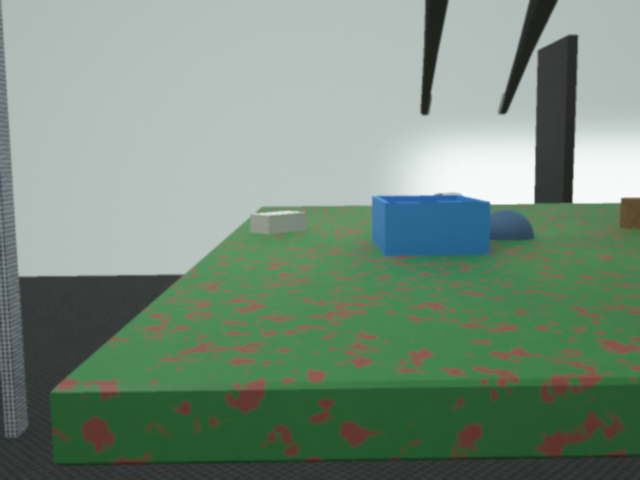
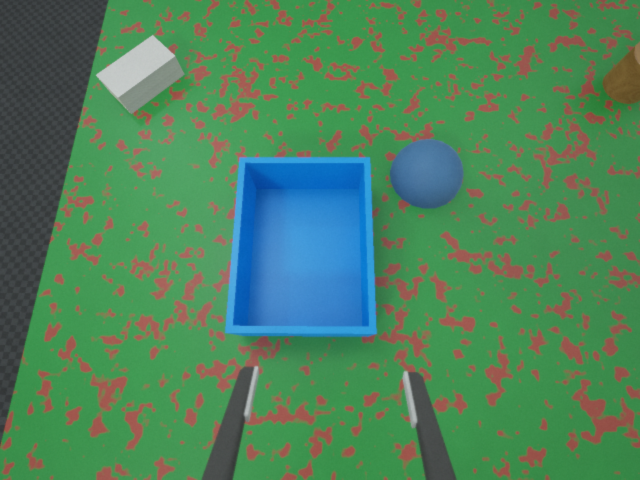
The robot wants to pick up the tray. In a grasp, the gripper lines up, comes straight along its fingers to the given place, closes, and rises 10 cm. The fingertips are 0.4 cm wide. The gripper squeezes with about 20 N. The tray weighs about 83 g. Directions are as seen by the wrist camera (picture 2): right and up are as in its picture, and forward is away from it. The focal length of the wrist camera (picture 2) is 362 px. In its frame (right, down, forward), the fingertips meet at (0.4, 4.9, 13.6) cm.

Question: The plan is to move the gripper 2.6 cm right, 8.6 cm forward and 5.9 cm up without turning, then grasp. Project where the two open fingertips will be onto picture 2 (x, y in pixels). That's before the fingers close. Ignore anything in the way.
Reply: (324, 222) and (412, 225)

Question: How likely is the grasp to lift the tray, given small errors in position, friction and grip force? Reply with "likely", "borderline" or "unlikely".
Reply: unlikely

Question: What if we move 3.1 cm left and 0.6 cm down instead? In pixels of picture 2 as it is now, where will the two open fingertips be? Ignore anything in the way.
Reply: (175, 385) and (319, 390)

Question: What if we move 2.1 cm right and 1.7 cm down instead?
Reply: (315, 414) and (460, 419)

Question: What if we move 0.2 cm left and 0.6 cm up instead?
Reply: (252, 354) and (396, 359)

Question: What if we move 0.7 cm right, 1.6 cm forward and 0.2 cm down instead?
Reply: (282, 359) and (411, 364)

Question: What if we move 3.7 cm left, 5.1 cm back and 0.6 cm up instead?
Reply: (65, 419) and (294, 428)

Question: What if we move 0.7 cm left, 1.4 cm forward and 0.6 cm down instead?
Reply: (248, 370) and (379, 375)
